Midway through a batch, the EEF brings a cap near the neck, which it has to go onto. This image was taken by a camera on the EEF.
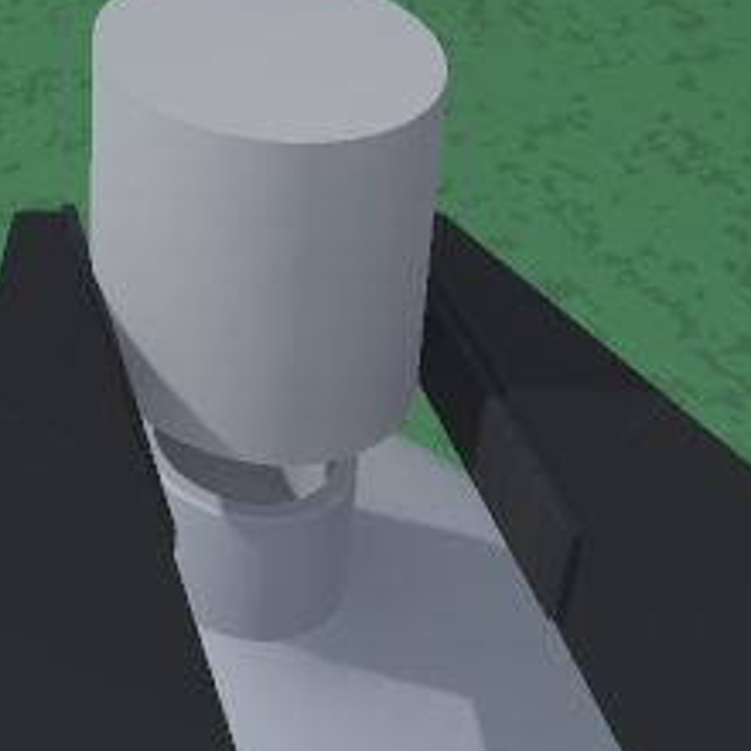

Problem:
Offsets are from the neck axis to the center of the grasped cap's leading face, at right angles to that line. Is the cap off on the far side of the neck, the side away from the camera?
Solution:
No
